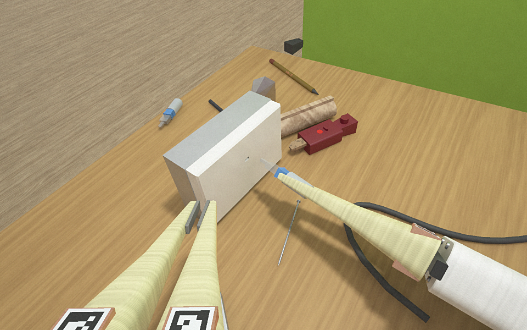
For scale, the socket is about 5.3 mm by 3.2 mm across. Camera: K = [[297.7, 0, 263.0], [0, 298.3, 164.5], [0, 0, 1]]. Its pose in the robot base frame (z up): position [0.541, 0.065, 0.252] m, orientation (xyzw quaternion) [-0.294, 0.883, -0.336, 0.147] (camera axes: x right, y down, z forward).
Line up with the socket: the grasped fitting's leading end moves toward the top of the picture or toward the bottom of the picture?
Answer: down

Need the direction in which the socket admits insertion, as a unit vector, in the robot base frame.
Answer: [1.00, 0.00, 0.00]
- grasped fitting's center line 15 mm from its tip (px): (272, 167)

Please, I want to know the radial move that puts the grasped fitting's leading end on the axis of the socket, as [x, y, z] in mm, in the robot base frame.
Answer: [0.0, 7.1, -0.6]
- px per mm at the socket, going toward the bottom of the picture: 1.1
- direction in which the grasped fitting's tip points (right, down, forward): [-0.72, -0.51, 0.47]

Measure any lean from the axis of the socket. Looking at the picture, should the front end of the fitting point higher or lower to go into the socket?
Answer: lower

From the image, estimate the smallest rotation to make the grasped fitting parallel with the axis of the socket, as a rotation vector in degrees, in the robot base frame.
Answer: [0, 3, 6]
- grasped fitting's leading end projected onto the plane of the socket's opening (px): (251, 154)

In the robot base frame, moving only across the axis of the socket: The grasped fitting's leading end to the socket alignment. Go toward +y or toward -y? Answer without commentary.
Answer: +y
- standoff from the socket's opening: 0.011 m

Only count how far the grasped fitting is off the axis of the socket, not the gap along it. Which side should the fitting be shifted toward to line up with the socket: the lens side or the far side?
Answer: the lens side

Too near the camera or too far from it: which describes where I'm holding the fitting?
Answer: Too far from it.
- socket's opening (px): (247, 159)
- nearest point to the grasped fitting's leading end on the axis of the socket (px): (256, 164)
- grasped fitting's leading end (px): (260, 159)
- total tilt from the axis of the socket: 6°
